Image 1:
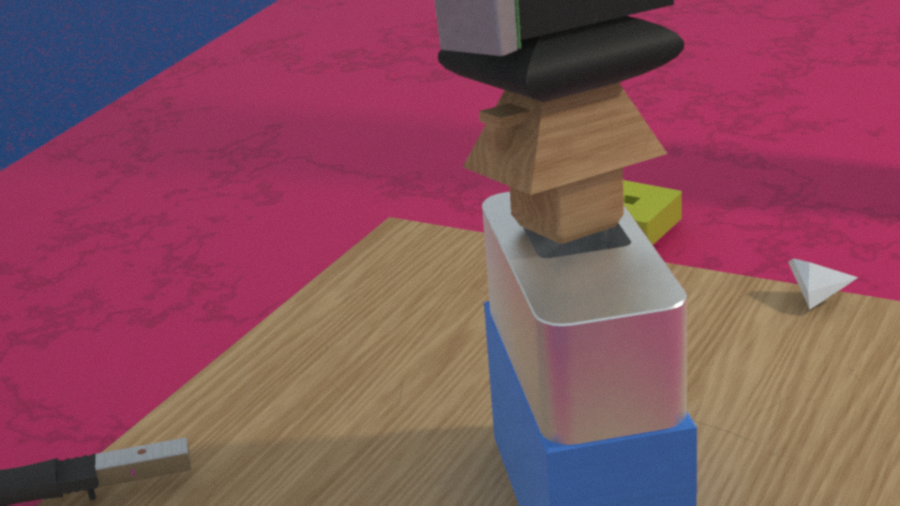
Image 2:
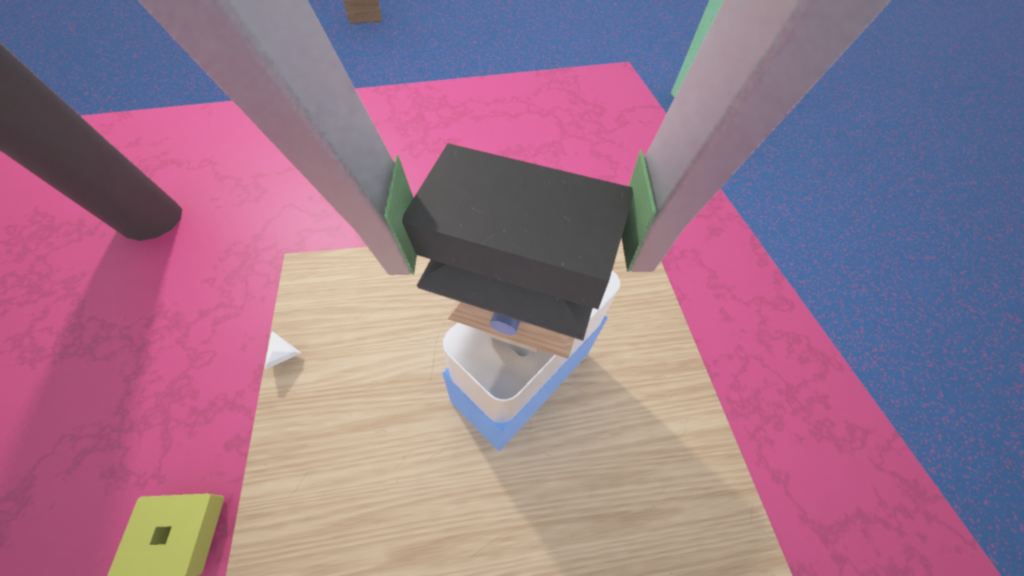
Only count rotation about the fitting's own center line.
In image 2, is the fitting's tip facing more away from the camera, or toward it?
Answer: away
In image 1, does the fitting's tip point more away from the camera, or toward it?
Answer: away
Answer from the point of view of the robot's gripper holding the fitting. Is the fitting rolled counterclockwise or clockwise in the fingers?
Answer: clockwise
